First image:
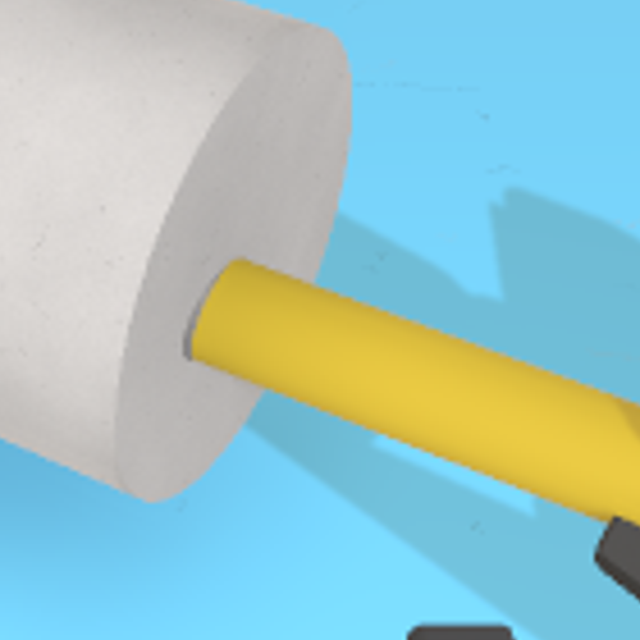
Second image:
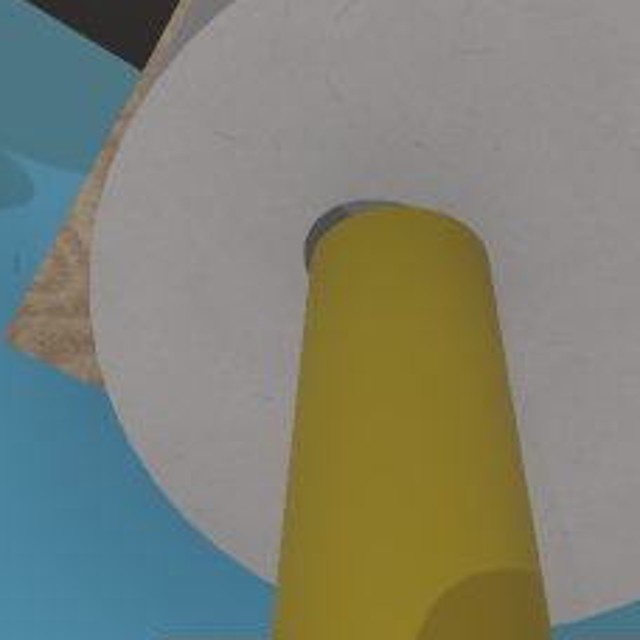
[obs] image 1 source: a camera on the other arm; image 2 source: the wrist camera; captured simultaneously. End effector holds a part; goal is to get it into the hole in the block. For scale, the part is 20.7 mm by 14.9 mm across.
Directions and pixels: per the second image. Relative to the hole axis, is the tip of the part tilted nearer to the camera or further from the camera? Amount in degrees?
0°

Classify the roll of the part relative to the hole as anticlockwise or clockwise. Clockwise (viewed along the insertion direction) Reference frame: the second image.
Anticlockwise

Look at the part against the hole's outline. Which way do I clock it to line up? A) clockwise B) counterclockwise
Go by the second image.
A

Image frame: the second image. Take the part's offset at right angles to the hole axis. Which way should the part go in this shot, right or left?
It should go left.

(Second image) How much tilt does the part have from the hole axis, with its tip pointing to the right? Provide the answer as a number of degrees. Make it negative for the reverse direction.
0
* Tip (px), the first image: (217, 309)
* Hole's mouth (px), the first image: (212, 312)
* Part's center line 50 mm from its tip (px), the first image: (475, 407)
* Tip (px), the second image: (399, 266)
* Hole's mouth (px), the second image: (394, 271)
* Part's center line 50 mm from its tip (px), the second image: (406, 483)
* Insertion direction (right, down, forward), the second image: [-0.03, -0.32, 0.95]
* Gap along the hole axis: 1.1 mm
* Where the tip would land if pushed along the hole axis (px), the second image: (399, 263)
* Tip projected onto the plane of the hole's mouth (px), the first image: (212, 307)
